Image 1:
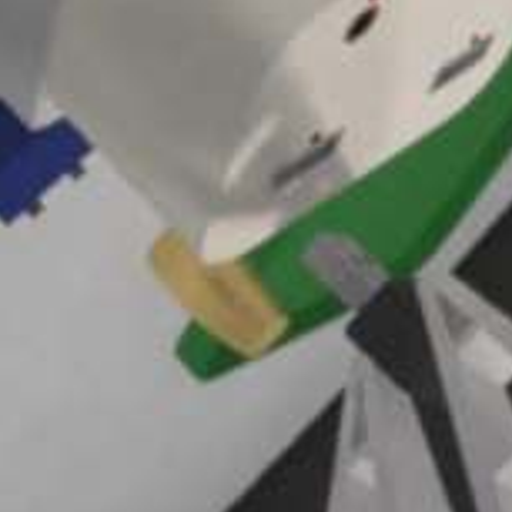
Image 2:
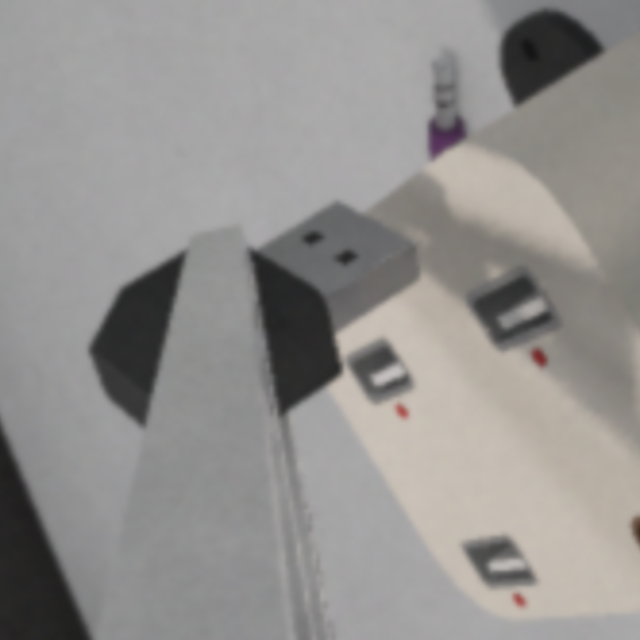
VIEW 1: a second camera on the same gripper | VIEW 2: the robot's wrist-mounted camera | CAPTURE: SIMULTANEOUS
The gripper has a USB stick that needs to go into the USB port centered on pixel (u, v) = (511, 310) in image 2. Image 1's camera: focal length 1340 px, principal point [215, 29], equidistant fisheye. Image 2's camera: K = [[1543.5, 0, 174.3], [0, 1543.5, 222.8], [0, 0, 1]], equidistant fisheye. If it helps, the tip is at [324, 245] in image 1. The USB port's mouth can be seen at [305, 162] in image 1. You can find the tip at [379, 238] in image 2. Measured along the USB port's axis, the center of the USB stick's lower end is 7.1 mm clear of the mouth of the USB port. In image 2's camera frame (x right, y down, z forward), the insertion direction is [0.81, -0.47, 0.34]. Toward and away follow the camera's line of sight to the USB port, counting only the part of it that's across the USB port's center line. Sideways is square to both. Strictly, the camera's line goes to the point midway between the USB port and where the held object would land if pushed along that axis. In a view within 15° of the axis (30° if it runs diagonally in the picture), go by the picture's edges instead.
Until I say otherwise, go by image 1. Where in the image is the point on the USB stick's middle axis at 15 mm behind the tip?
[397, 317]
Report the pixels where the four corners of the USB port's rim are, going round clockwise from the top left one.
[277, 170], [341, 131], [331, 154], [268, 194]
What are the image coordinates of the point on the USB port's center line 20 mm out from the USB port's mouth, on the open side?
[408, 261]
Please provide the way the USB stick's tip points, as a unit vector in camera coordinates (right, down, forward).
[-0.66, -0.62, 0.42]
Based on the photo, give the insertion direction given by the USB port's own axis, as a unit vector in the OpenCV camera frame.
[-0.66, -0.62, 0.42]
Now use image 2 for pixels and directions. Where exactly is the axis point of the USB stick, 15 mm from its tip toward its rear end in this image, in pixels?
[256, 315]
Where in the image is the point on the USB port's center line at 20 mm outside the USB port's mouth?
[353, 418]
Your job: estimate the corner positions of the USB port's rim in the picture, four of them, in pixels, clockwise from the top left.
[470, 301], [526, 273], [555, 319], [497, 344]
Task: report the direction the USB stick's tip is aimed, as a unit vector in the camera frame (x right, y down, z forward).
[0.81, -0.47, 0.34]
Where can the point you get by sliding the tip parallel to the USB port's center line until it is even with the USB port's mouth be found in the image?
[434, 203]
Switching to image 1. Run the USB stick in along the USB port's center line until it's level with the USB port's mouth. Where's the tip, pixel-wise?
[290, 212]
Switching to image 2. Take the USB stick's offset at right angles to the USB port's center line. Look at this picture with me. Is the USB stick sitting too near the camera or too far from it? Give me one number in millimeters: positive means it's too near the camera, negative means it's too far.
-1.3 mm
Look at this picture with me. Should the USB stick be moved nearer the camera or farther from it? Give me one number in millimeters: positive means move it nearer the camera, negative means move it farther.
+1.3 mm
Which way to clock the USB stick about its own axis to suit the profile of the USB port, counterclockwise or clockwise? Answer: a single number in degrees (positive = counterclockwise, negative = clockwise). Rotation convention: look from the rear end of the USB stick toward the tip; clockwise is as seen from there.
39.4
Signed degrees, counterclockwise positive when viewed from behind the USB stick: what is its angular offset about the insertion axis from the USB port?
-39.4
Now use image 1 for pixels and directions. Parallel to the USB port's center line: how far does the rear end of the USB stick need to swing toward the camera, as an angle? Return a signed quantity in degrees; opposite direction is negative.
0.0
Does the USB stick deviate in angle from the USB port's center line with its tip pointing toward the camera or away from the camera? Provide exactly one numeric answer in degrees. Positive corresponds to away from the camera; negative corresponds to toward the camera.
0.0
